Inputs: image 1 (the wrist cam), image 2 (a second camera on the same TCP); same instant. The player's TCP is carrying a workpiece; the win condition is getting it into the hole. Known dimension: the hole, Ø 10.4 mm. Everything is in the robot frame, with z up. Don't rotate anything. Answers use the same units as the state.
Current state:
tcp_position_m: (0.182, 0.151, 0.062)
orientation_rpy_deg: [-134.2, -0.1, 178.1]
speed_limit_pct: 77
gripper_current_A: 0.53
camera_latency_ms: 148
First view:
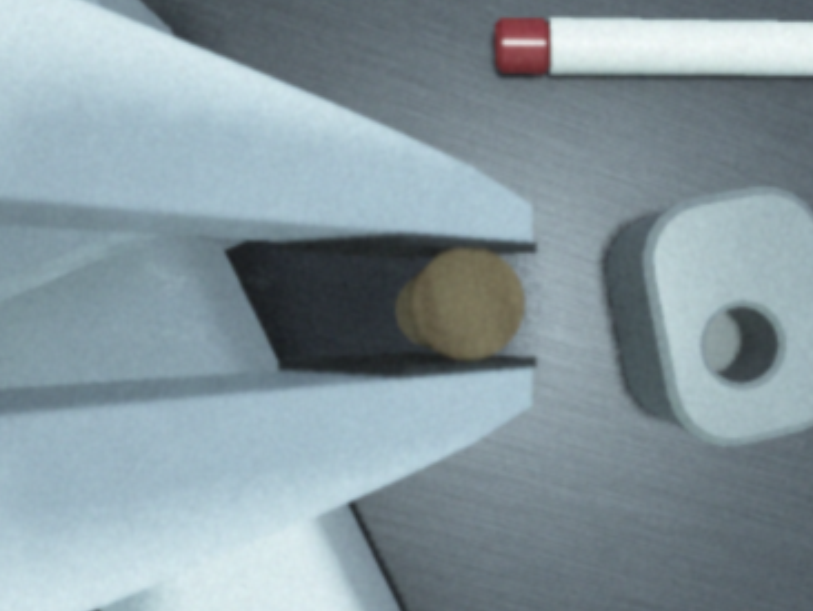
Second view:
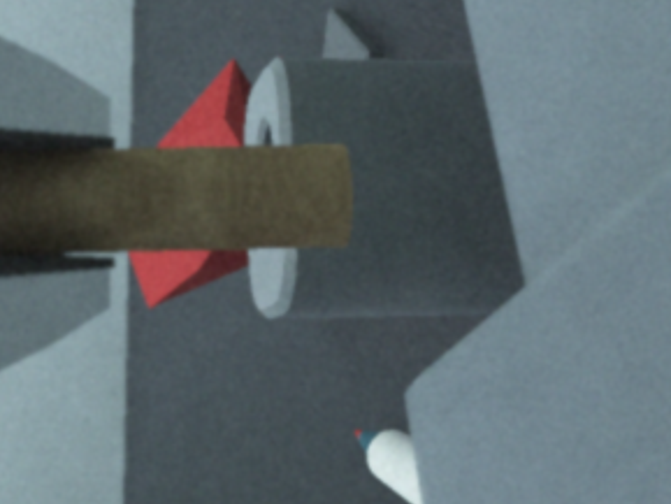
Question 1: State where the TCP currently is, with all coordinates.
(0.182, 0.151, 0.062)
